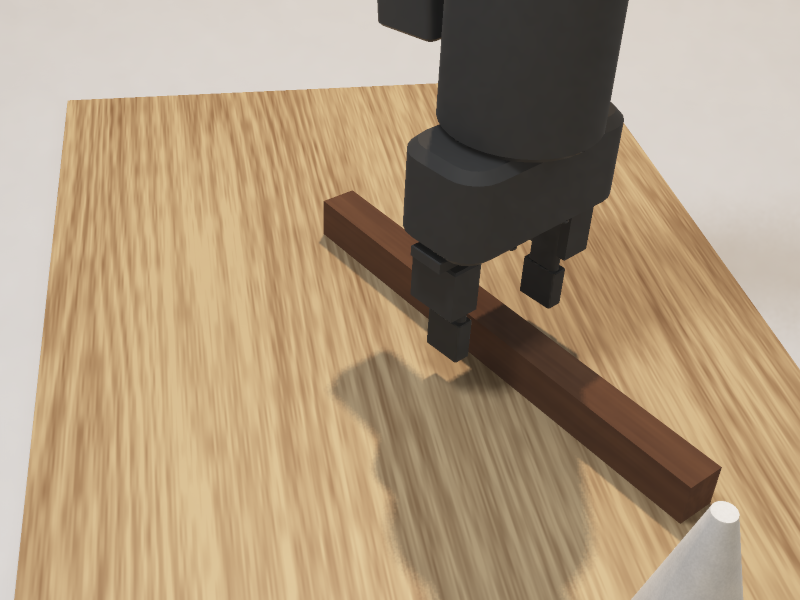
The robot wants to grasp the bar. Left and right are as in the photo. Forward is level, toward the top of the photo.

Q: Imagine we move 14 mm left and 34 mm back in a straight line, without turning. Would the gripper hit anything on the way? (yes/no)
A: yes
